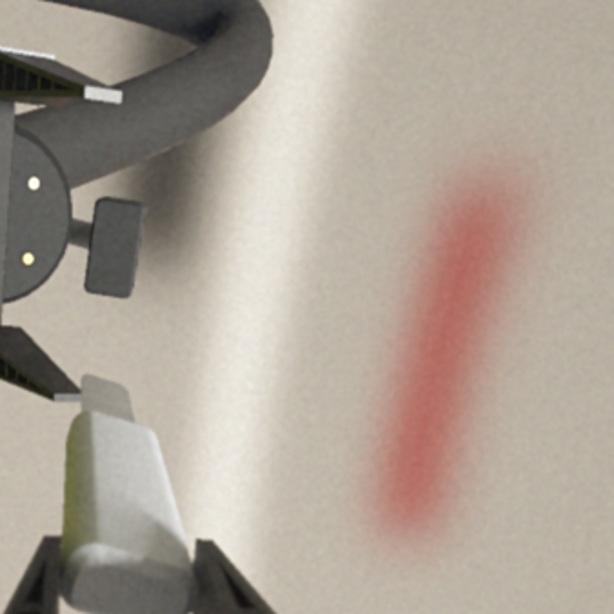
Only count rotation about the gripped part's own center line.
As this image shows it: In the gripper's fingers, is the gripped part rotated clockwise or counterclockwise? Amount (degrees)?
Clockwise, 16°

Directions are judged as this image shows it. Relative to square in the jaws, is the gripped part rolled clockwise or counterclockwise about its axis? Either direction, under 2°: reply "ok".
Clockwise

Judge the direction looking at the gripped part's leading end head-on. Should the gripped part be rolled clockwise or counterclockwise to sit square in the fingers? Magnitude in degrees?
Clockwise, 16°
